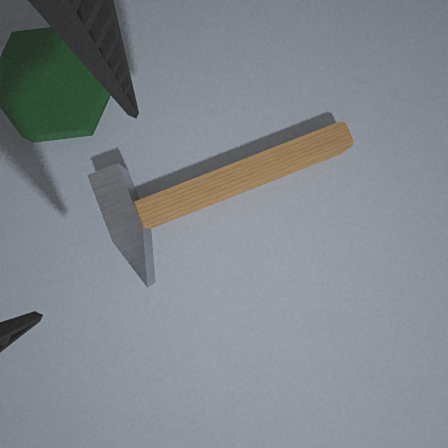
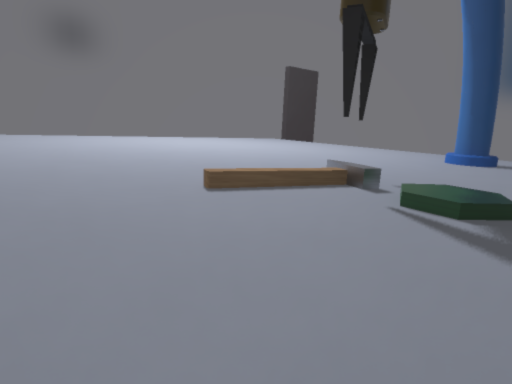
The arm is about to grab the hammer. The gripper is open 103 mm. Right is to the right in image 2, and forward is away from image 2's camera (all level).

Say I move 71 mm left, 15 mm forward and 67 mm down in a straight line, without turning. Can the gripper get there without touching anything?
No
